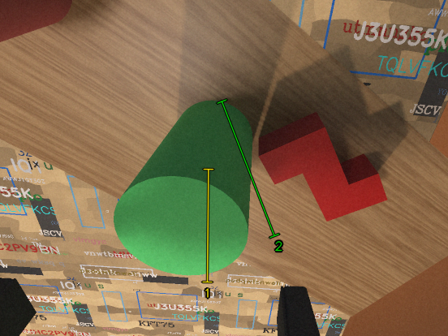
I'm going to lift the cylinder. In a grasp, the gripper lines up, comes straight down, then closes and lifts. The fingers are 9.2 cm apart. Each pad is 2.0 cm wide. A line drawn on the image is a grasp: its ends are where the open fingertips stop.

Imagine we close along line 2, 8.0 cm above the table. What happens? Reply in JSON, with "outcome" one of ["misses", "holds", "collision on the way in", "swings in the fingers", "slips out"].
{"outcome": "slips out"}
